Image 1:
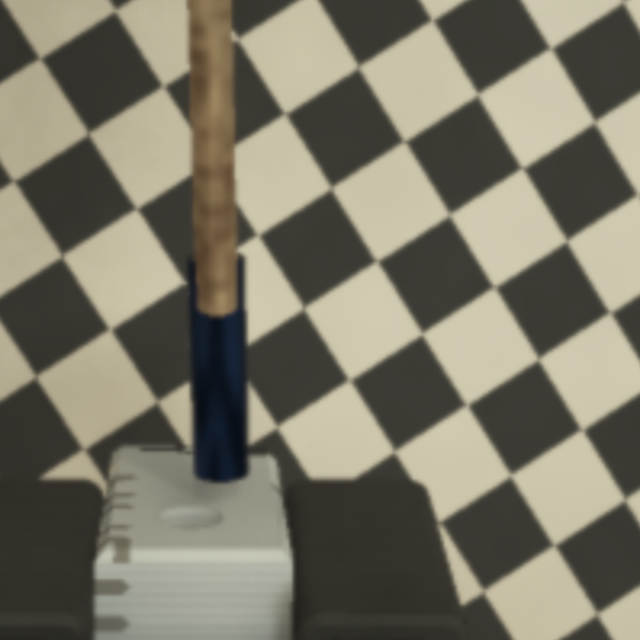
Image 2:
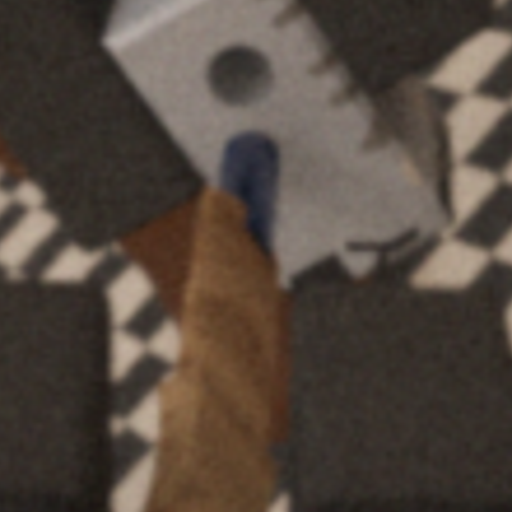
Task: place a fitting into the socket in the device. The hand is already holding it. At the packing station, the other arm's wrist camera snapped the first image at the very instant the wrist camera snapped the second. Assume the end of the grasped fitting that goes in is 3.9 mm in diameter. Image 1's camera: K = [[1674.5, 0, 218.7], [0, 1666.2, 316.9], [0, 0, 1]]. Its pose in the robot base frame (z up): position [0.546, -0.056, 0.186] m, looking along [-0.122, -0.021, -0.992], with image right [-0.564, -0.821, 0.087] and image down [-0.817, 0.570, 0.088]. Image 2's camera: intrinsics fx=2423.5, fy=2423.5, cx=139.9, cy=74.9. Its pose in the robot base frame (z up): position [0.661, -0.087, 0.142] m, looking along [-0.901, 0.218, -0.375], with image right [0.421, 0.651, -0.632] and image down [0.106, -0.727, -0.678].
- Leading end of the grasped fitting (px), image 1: [221, 473]
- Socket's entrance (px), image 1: [190, 517]
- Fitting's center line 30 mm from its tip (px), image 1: [209, 24]
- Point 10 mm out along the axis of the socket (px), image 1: [190, 368]
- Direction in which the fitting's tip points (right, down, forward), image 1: [0.02, 0.97, 0.25]
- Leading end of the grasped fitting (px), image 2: [251, 157]
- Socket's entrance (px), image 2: [240, 76]
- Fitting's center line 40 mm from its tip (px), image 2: [212, 481]
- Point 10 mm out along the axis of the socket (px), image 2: [230, 144]
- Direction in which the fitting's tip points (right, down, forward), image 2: [0.09, -0.37, 0.93]
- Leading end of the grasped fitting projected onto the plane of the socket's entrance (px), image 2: [253, 147]
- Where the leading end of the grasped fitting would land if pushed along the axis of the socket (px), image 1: [221, 495]
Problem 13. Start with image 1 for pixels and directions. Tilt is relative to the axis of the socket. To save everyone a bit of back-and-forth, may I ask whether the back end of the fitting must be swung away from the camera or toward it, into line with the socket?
Away
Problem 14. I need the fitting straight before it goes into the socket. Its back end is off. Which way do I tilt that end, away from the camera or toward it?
Away from the camera.
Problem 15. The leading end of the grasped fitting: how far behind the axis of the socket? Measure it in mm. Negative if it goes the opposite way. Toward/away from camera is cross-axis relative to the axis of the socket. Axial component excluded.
4.6
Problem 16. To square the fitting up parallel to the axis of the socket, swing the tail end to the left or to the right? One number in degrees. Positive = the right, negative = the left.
1.9
